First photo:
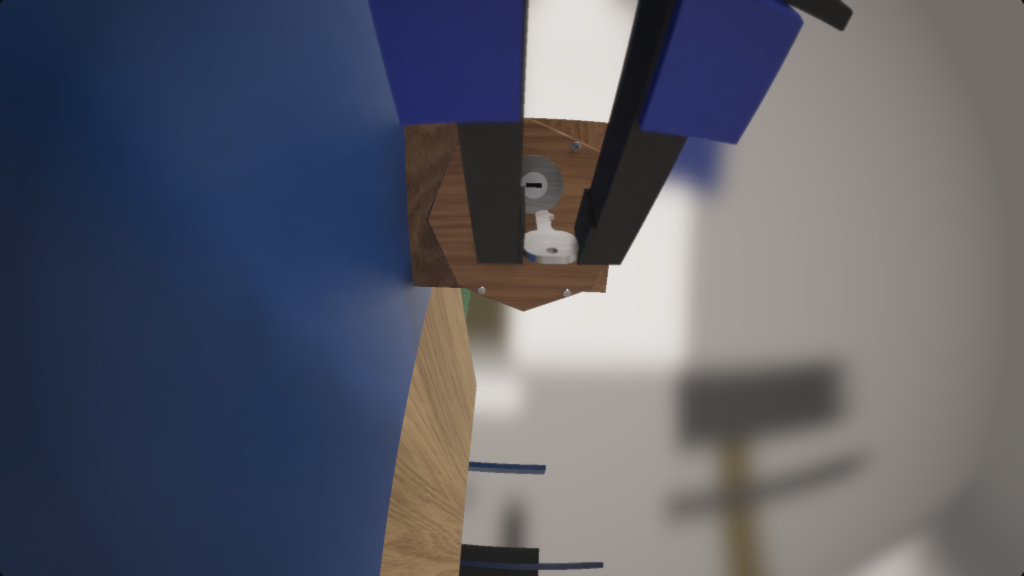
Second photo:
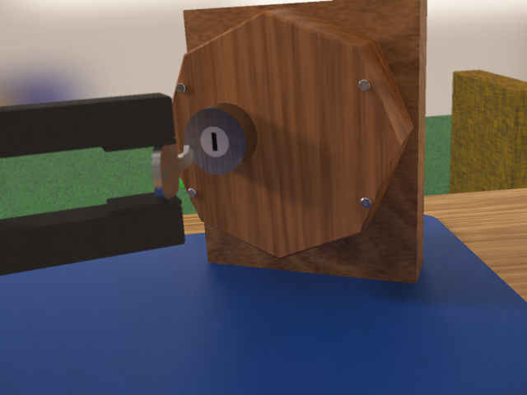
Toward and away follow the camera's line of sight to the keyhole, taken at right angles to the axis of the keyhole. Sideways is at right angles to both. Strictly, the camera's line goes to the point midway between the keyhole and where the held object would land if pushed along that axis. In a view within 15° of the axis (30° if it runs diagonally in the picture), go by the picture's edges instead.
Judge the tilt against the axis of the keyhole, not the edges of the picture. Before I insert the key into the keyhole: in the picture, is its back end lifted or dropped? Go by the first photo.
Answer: Dropped
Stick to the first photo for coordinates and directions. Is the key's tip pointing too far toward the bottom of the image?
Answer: No
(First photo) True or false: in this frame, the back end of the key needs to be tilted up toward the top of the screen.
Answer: True
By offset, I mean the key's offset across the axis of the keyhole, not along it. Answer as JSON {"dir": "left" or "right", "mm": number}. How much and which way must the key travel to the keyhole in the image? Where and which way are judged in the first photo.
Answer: {"dir": "left", "mm": 3.8}
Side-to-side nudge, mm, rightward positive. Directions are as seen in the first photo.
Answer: -3.8 mm
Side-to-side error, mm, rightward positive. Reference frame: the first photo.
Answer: 3.8 mm
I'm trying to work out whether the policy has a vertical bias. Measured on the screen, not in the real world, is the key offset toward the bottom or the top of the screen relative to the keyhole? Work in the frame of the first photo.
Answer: Bottom
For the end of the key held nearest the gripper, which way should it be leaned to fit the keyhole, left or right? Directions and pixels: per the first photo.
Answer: left
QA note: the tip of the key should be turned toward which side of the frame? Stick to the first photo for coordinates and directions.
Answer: Right
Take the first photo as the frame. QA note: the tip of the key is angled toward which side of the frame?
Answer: Left
